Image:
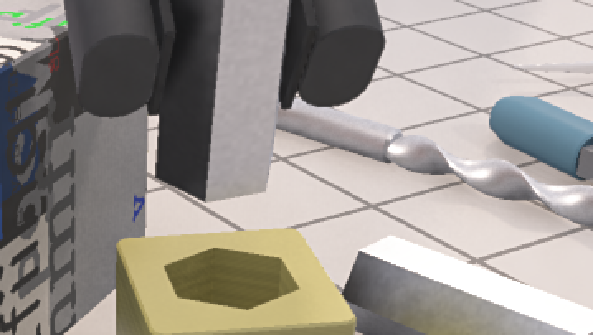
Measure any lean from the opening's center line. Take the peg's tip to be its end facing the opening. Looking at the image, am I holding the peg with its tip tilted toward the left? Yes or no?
Yes
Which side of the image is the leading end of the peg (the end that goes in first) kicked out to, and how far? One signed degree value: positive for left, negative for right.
2°
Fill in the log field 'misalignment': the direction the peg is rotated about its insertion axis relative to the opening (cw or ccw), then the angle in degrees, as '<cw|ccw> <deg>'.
cw 19
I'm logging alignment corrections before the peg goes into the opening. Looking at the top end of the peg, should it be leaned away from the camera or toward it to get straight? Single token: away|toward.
away
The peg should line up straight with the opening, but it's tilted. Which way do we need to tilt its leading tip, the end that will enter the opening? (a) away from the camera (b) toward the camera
b
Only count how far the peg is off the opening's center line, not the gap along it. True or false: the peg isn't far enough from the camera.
False
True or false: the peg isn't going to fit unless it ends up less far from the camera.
True
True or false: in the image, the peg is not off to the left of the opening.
False
